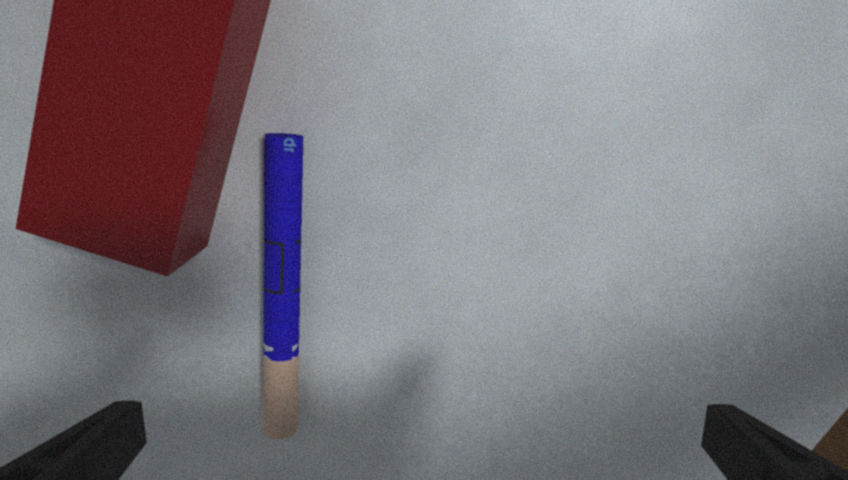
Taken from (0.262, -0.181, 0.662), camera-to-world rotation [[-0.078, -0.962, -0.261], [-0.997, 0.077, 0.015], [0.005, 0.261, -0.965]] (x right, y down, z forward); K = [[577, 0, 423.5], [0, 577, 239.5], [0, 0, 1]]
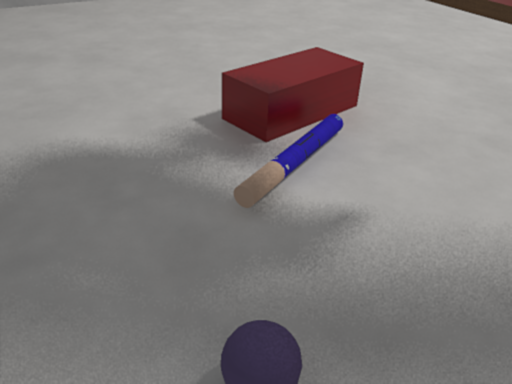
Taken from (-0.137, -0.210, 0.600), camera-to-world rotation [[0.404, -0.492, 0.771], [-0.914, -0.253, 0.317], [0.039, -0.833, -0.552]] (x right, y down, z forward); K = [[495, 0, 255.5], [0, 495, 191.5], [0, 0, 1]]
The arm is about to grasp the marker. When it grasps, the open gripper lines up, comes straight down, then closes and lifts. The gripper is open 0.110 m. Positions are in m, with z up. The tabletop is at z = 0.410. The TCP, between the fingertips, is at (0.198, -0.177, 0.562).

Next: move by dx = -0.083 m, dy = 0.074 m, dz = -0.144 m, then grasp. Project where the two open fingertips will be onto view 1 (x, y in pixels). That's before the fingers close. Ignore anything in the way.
(167, 416) and (397, 417)

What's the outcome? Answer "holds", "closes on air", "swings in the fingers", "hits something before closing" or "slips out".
holds

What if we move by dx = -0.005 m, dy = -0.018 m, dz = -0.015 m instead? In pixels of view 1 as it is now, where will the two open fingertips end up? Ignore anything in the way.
(259, 398) and (751, 401)

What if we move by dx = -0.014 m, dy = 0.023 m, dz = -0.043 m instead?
(143, 386) and (542, 388)

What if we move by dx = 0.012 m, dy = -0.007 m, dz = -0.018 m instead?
(205, 326) and (701, 330)

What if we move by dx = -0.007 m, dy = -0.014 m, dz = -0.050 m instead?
(282, 340) and (670, 342)
